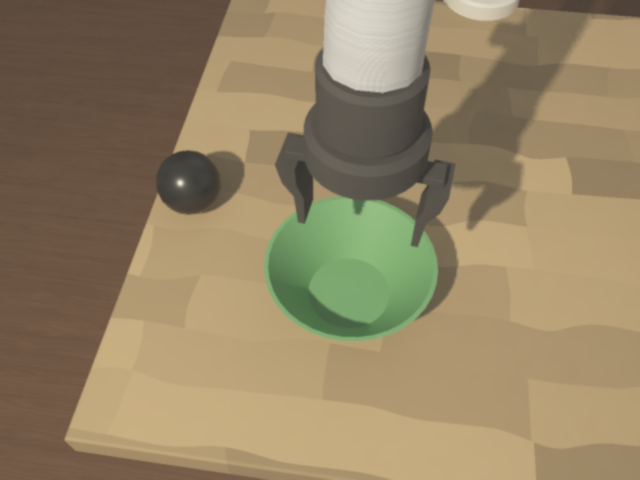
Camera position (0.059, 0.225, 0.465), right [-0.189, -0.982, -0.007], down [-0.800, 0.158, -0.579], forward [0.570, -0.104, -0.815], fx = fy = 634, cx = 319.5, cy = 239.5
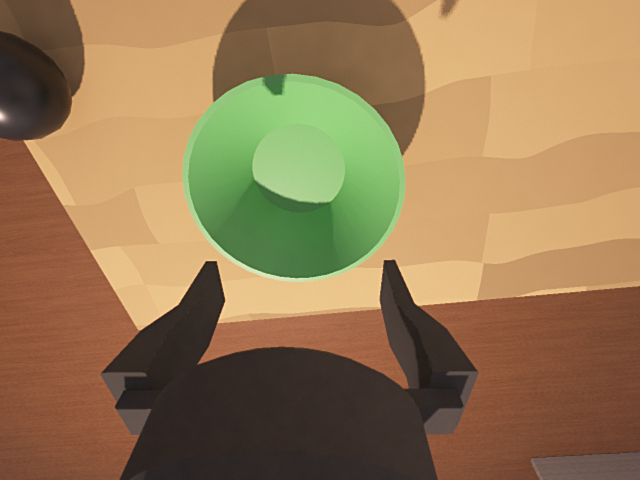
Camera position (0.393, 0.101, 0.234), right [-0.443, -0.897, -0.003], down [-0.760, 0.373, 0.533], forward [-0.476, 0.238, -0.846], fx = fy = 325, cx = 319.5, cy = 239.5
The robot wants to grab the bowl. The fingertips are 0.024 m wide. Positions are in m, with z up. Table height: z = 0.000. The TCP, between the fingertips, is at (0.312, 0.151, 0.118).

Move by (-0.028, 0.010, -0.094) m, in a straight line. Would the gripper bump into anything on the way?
Yes.
